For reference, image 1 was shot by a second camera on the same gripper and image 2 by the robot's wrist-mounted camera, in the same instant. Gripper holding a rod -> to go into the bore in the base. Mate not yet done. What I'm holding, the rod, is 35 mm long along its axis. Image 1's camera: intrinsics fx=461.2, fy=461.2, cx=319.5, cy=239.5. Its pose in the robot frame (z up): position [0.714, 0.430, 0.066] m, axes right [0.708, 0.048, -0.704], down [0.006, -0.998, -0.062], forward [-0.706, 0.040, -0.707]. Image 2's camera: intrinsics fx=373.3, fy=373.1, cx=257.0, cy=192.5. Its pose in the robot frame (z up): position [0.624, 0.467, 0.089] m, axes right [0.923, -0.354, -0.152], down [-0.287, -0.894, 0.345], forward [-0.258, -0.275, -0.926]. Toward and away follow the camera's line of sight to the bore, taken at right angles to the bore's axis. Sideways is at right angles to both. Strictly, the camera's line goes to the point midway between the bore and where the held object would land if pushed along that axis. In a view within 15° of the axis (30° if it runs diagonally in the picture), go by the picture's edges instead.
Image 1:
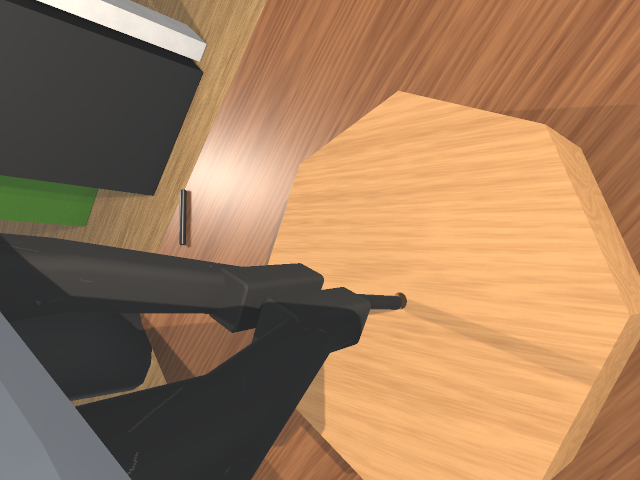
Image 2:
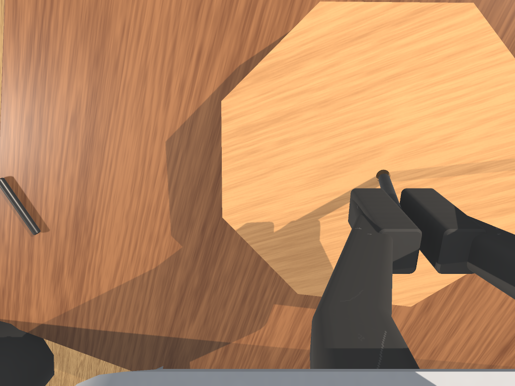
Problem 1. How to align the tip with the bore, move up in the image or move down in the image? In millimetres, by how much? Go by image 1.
1 mm up

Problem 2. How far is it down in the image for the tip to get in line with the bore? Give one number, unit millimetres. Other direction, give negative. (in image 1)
-1

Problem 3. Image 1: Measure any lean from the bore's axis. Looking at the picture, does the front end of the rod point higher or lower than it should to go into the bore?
lower

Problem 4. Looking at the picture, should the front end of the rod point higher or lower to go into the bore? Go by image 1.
higher
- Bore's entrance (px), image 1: [399, 300]
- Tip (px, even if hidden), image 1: [397, 302]
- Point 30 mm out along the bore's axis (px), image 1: [330, 304]
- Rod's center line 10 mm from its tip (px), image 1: [375, 302]
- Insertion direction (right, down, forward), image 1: [0.70, 0.06, 0.71]
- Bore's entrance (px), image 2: [383, 176]
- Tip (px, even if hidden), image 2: [384, 178]
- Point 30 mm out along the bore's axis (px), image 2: [399, 206]
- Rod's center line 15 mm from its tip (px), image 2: [388, 191]
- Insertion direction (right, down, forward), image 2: [0.15, -0.35, 0.93]
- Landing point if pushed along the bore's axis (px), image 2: [383, 177]
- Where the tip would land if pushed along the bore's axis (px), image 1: [399, 302]
